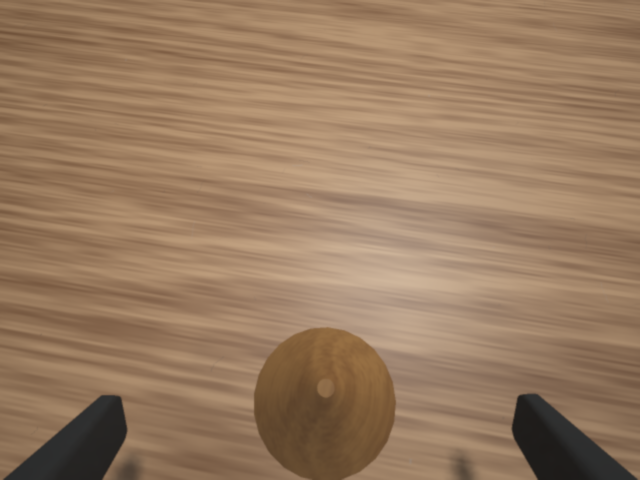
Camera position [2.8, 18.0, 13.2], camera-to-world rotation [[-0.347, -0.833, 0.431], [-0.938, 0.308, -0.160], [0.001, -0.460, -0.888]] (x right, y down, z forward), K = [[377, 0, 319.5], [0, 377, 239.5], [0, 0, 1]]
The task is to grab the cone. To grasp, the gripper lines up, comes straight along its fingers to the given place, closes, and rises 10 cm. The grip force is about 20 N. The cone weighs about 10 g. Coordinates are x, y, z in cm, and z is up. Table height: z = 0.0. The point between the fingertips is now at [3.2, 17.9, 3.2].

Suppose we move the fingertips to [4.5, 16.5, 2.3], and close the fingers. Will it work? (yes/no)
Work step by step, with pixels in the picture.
Open fingertips: [182, 349] and [517, 348]
Their height above the table: 2.3 cm
Way in: clear.
The fingers overlap it by 1.2 cm from their tips.
They meet a corner or a slope.
That's too steep for friction to hold.
Answer: no

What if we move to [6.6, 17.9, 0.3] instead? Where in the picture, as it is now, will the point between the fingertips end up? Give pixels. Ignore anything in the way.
[285, 316]

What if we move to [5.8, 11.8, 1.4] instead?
[460, 267]

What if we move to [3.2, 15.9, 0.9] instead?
[382, 392]
